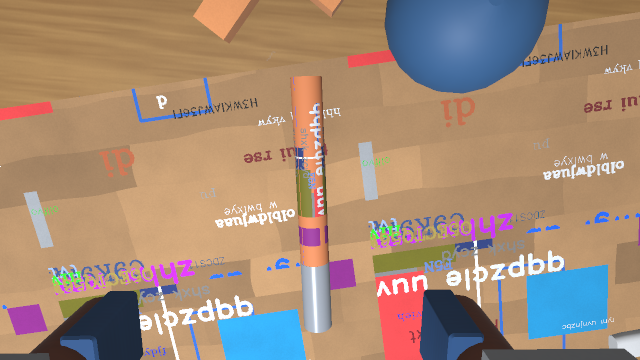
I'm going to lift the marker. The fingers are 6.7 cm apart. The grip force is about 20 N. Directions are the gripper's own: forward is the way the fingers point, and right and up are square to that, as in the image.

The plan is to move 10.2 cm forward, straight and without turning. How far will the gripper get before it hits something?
All the way

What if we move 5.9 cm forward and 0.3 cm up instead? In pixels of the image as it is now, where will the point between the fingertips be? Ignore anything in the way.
(293, 227)

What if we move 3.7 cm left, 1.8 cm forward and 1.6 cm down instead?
(160, 338)

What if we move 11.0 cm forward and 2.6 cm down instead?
(298, 247)

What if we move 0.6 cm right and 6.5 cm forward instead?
(308, 230)

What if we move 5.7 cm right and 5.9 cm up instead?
(549, 69)
